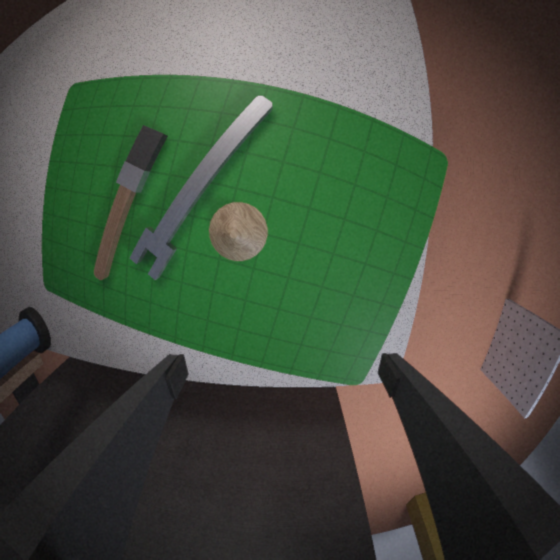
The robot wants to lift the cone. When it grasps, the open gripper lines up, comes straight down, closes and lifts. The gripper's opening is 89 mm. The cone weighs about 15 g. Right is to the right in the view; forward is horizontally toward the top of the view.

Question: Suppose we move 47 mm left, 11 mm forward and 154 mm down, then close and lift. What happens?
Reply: The fingers miss it, and close on air.

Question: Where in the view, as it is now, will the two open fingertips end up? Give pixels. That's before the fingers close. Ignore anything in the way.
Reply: (194, 262) and (279, 261)

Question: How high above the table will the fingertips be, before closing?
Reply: 15 mm

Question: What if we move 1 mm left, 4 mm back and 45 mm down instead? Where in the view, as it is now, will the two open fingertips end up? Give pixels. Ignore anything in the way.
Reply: (209, 326) and (351, 325)

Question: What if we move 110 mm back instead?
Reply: (221, 476) and (342, 475)
